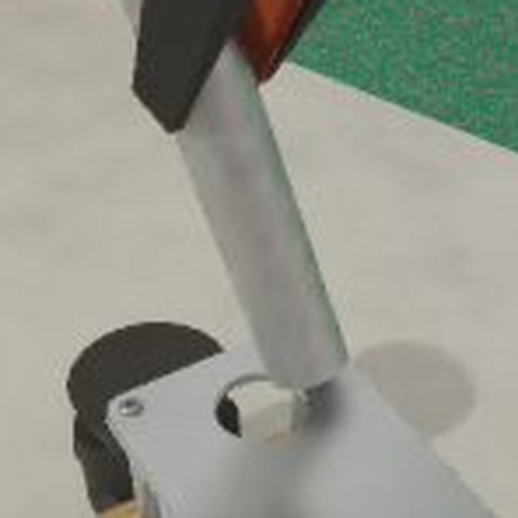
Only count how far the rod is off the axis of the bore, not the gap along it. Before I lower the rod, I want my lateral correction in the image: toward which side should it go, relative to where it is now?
The left.

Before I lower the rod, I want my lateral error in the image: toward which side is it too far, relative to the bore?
The right.

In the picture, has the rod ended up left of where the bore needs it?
No

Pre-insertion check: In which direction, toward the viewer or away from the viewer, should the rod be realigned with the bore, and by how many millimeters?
Toward the viewer, 6.6 mm

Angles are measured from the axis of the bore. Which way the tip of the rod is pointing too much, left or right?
It points too much to the right.

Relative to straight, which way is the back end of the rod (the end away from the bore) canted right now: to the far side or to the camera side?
Far side

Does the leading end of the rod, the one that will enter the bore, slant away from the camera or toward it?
toward
